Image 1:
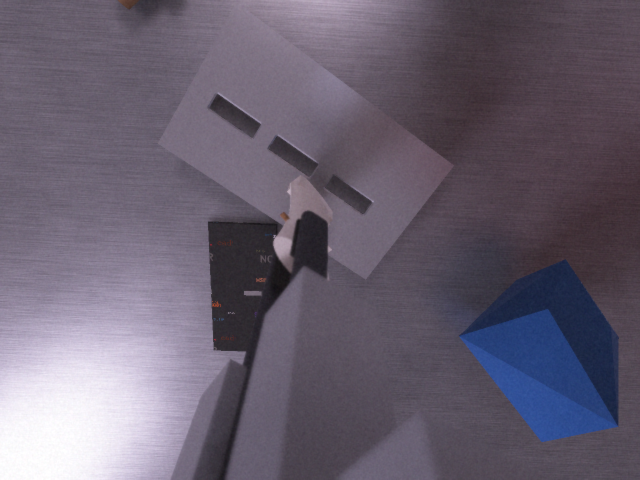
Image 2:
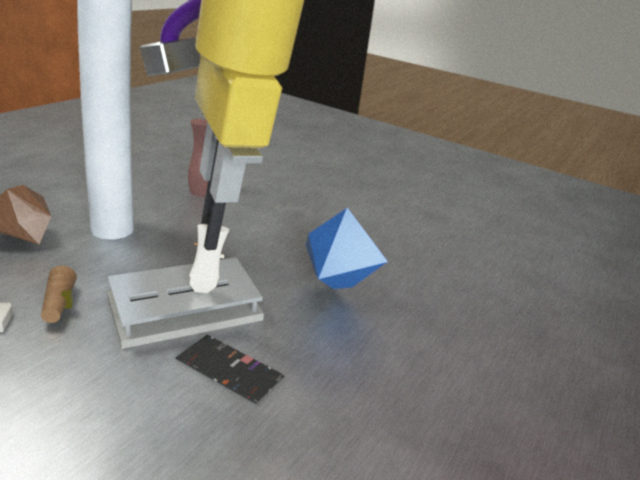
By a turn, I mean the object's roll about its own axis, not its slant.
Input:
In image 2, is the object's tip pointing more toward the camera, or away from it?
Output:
Away

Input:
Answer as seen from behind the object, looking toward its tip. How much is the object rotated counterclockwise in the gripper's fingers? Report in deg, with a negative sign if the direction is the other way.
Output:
-16

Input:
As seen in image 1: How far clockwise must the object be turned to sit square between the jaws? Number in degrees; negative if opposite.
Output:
-16

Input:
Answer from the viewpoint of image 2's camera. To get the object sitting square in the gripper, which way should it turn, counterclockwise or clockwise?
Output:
Counterclockwise

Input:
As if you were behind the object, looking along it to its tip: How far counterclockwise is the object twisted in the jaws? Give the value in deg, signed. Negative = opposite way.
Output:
-16

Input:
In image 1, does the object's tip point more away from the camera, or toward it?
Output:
Away
